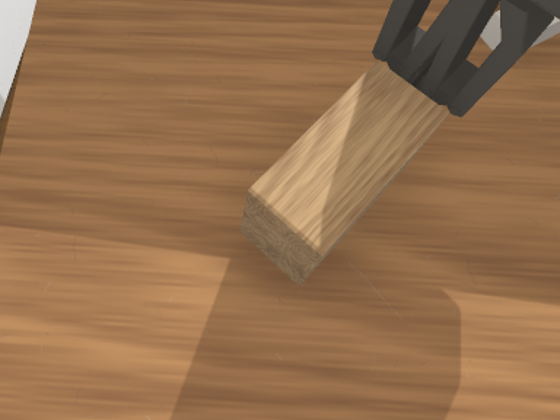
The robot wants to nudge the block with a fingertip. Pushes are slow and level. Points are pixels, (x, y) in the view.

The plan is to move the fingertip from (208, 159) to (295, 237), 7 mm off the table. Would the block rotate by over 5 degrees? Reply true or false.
true
